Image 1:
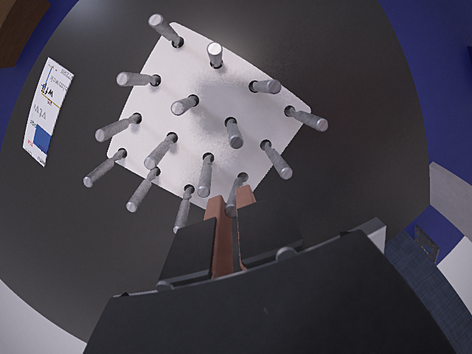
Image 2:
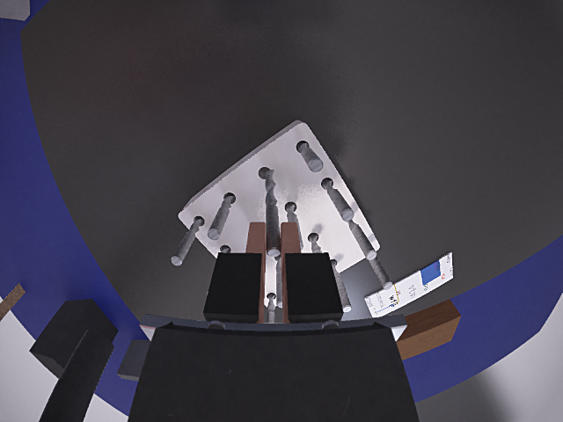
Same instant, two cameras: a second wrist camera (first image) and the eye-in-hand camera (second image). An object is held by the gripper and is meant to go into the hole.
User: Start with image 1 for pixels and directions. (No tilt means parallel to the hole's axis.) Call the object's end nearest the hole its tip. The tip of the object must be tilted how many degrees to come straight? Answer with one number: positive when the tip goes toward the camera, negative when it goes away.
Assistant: +16°
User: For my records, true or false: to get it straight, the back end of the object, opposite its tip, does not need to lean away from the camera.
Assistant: False
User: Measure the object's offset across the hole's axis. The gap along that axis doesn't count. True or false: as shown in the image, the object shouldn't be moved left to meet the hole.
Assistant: True
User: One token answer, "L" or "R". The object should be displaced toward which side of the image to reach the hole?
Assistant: R
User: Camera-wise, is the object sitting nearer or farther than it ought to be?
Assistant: farther
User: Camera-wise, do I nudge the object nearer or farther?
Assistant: nearer
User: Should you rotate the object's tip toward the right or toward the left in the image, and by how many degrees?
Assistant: Toward the left, 5°
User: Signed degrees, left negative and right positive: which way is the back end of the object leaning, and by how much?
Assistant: -5°
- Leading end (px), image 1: (239, 180)
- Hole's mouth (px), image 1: (242, 177)
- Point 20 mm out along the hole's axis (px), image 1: (245, 188)
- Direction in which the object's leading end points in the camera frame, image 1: [0.10, -0.21, 0.97]
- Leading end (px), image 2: (269, 172)
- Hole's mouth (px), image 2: (264, 173)
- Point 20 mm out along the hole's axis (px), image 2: (263, 181)
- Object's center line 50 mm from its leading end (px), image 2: (272, 219)
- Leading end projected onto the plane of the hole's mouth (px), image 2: (269, 172)
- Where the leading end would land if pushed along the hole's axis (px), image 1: (239, 179)
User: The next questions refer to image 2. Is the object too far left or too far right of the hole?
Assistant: right
